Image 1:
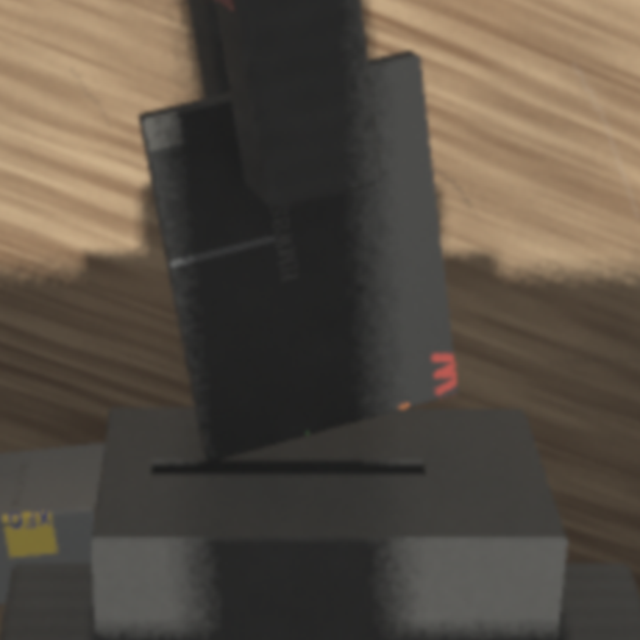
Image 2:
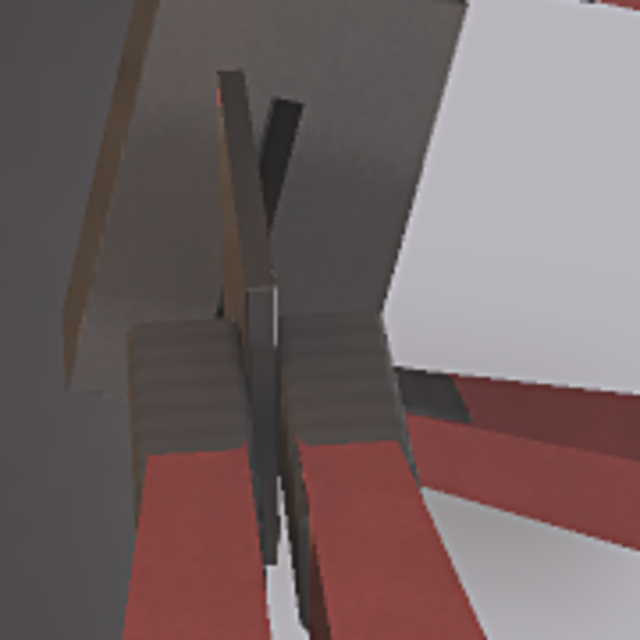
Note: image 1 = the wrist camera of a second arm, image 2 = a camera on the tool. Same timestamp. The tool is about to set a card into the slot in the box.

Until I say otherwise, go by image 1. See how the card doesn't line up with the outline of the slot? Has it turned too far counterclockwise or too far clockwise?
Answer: counterclockwise
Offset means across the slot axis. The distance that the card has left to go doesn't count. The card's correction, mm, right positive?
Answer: -3.8 mm
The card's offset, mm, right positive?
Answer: 3.8 mm
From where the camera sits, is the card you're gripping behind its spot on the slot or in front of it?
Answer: Behind
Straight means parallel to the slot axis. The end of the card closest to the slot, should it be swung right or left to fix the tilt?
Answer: It should be swung left.
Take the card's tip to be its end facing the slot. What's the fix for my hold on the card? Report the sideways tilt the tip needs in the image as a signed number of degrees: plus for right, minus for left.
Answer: -9°
